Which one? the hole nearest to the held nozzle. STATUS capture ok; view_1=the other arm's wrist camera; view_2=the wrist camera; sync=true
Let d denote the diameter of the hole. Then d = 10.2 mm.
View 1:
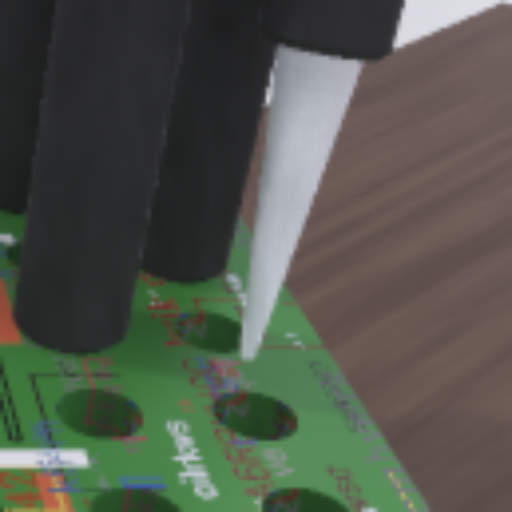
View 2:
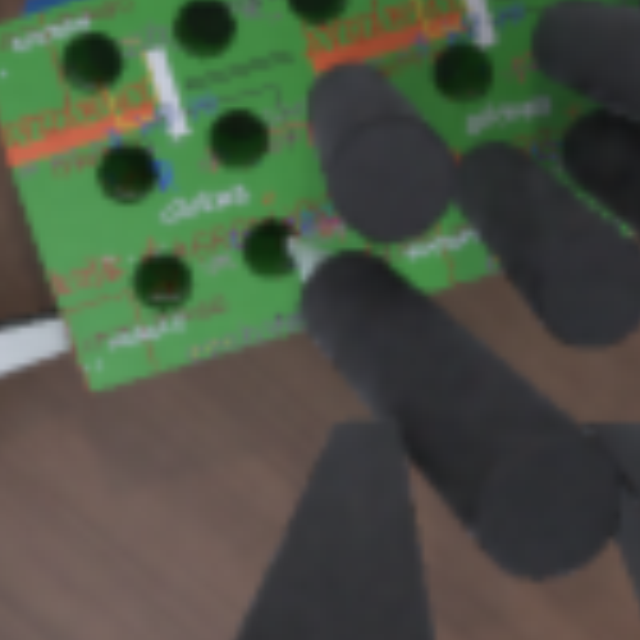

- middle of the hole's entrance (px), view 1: (255, 415)
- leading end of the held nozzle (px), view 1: (246, 356)
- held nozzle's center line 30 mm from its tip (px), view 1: (307, 105)
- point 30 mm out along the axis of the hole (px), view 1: (315, 183)
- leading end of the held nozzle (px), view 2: (294, 243)
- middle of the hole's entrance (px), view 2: (272, 249)
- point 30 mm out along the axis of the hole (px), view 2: (274, 291)
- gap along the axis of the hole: 6 mm
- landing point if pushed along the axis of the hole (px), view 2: (293, 236)
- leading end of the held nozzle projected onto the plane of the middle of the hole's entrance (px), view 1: (236, 396)
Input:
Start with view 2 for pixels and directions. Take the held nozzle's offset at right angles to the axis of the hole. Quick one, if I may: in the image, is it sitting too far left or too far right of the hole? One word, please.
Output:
right
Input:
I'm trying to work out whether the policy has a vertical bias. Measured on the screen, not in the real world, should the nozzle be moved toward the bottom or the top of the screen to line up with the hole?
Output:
Bottom
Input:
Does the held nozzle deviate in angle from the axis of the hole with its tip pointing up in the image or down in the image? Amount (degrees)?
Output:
up, 1°
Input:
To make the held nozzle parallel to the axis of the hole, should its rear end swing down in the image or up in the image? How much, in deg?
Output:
up, 1°
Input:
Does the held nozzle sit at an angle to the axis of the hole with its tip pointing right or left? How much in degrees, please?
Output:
left, 11°
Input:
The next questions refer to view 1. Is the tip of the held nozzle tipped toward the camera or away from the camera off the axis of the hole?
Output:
toward
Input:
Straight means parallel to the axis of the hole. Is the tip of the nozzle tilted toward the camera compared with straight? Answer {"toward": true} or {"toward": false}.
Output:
{"toward": true}
